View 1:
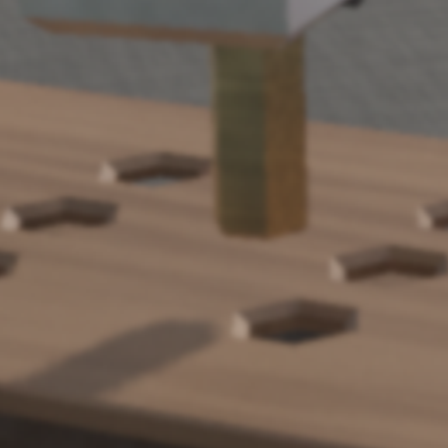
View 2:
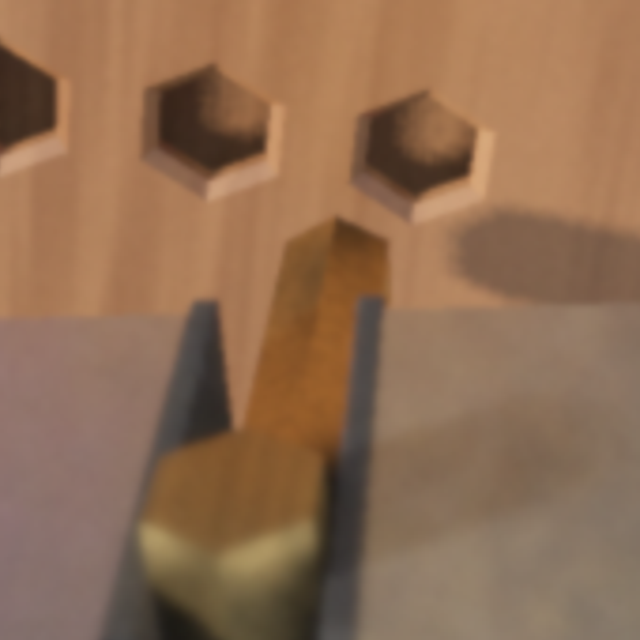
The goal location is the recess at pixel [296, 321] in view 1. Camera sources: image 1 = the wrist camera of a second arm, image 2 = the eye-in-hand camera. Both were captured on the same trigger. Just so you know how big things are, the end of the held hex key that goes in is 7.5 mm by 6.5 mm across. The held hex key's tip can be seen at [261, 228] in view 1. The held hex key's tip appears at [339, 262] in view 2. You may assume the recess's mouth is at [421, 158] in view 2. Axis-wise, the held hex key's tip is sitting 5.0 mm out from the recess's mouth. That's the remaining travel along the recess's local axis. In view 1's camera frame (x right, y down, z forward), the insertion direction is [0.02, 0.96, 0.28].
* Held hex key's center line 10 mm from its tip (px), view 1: [257, 96]
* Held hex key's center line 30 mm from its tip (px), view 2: [279, 614]
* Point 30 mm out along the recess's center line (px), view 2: [406, 465]
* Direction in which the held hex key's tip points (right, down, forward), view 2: [0.01, -0.45, 0.89]
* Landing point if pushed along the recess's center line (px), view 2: [345, 220]
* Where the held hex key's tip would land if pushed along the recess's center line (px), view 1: [264, 292]
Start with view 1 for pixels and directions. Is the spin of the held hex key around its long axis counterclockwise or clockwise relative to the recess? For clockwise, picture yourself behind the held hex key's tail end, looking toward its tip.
Counterclockwise
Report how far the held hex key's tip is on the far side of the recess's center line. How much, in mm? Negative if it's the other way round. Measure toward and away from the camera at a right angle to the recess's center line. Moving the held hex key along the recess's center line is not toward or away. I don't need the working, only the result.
+6.6
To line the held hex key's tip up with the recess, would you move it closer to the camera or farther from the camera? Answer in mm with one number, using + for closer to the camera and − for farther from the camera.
+6.6
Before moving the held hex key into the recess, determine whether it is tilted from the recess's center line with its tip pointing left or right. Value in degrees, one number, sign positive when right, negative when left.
-0.9
